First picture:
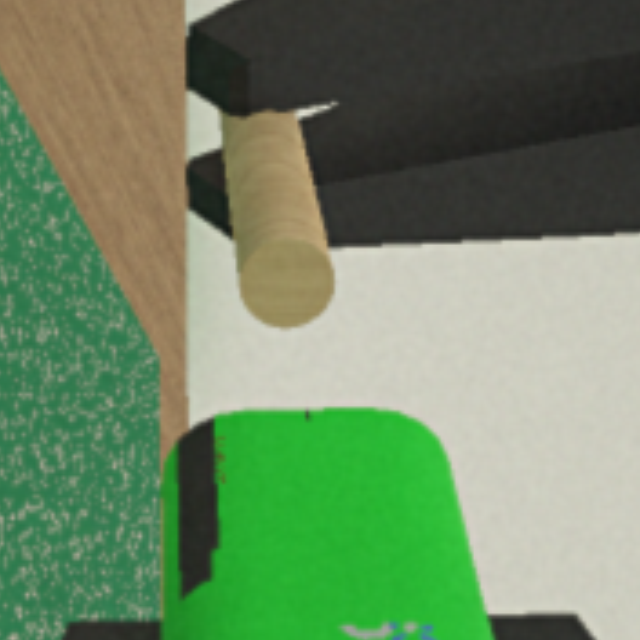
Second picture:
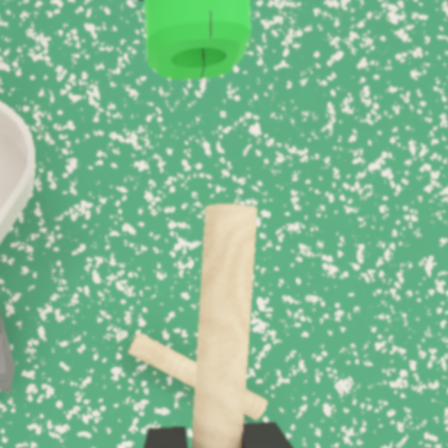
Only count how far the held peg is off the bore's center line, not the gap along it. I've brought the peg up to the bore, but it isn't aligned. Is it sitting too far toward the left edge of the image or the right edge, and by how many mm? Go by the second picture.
The right edge, 4.8 mm
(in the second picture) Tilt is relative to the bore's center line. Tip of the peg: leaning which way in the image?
Right
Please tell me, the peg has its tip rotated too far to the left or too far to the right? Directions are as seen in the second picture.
Too far to the right.
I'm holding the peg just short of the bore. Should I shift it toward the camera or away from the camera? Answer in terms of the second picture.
I should shift it toward the camera.
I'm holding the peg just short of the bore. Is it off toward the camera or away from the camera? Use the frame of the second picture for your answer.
It's off away from the camera.
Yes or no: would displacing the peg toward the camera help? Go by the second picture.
Yes
